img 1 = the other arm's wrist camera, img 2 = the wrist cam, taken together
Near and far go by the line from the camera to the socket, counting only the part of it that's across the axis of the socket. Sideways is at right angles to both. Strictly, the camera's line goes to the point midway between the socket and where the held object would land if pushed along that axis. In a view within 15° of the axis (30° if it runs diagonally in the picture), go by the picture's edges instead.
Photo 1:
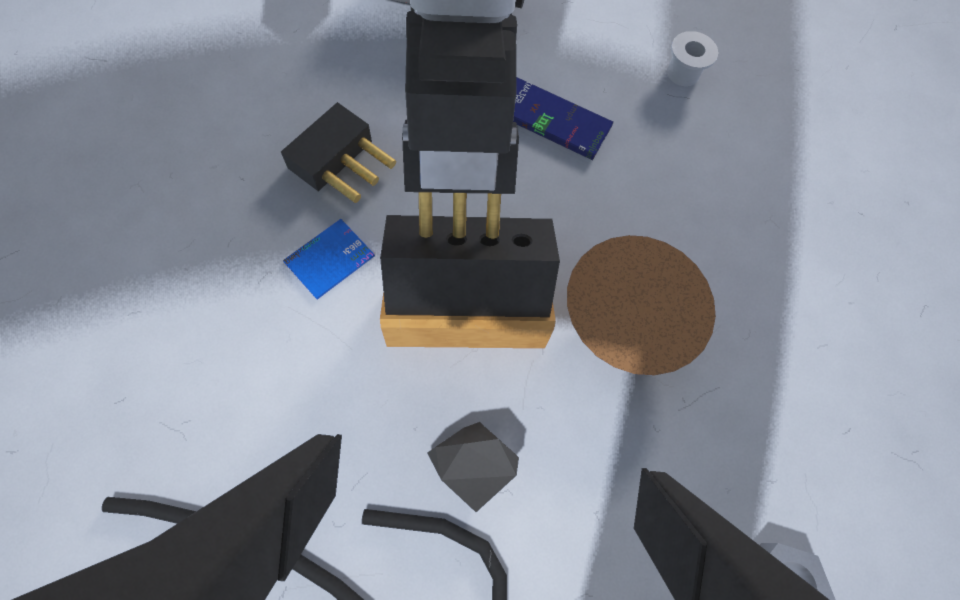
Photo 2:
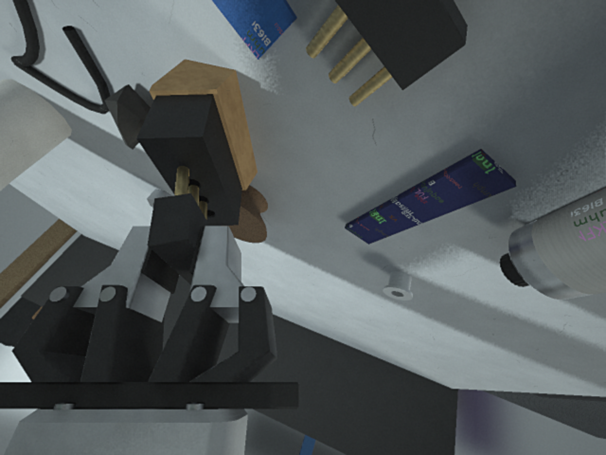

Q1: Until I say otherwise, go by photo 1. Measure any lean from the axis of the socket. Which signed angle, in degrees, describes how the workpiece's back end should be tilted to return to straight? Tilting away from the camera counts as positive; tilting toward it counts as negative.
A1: -8°

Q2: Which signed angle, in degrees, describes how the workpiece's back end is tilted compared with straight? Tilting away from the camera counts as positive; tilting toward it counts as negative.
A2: +8°

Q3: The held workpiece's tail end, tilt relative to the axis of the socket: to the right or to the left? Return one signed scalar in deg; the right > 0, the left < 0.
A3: -1

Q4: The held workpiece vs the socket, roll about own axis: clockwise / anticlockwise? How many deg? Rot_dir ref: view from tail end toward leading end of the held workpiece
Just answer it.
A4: 0°
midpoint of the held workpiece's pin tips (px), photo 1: (459, 234)
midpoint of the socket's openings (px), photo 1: (489, 239)
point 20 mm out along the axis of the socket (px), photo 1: (492, 193)
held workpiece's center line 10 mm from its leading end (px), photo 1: (459, 209)
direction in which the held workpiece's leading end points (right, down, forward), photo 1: [-0.04, 0.81, 0.59]
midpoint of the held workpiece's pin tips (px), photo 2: (193, 188)
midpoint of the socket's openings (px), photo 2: (201, 200)
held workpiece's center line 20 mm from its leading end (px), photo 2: (191, 223)
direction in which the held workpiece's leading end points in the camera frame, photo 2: [-0.19, -0.83, 0.52]
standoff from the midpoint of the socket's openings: 2 mm
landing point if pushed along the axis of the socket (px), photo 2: (194, 185)
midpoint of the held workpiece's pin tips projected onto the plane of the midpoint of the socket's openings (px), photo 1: (459, 238)

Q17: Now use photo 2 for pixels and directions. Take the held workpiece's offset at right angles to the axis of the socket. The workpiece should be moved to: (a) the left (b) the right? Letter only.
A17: b

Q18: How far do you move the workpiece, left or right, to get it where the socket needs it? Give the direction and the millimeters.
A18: 4 mm right
